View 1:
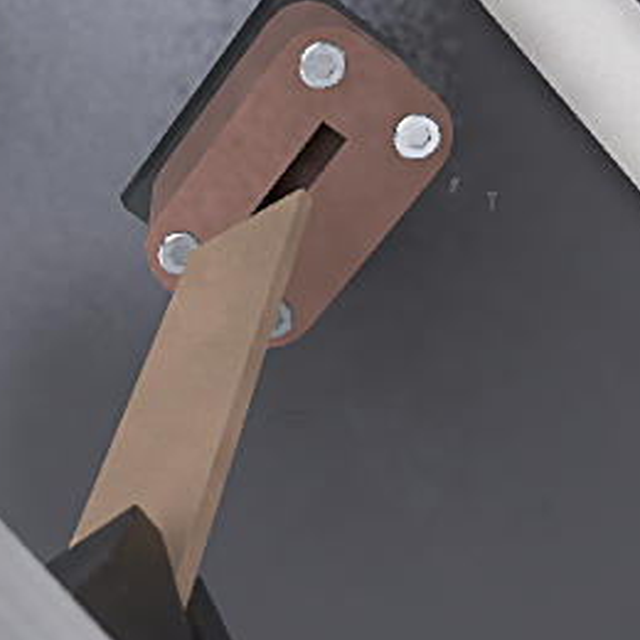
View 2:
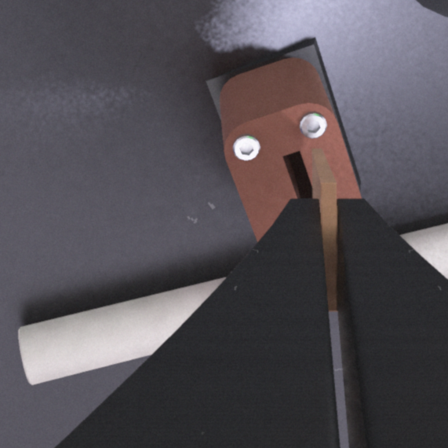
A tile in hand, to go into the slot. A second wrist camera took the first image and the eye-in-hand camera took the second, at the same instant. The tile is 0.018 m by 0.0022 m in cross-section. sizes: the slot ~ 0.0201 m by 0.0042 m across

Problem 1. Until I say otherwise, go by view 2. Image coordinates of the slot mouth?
(304, 190)
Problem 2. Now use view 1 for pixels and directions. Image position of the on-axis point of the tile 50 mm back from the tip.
(160, 471)
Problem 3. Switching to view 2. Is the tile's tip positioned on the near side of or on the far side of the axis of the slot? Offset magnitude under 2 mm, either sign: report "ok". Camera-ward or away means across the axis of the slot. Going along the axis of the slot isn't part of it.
Near side
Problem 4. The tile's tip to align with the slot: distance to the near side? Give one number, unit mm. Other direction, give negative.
-5.0
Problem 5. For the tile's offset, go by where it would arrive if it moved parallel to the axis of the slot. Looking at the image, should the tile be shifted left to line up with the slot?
Yes
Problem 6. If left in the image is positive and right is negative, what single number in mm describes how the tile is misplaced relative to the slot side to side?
-3.0 mm
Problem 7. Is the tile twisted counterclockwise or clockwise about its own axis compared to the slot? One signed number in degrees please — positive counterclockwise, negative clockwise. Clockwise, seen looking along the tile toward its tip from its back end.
-18
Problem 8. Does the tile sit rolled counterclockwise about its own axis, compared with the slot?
No
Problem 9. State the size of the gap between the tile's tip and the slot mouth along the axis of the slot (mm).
11.1 mm
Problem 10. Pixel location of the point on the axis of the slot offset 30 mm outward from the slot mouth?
(321, 255)
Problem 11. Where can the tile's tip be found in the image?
(317, 189)
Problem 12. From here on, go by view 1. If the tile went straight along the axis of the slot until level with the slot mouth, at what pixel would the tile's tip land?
(247, 205)
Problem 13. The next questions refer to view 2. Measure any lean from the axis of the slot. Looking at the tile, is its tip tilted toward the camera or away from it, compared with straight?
away
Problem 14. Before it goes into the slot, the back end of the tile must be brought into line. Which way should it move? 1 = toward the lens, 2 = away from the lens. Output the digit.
2
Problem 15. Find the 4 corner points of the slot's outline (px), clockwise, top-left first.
(282, 156), (299, 150), (324, 222), (307, 228)
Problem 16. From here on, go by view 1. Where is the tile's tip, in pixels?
(250, 225)
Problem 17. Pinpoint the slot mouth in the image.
(288, 190)
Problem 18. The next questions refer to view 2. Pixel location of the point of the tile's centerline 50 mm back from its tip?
(323, 221)
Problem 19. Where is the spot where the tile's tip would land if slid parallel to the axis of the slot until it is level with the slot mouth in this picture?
(311, 168)
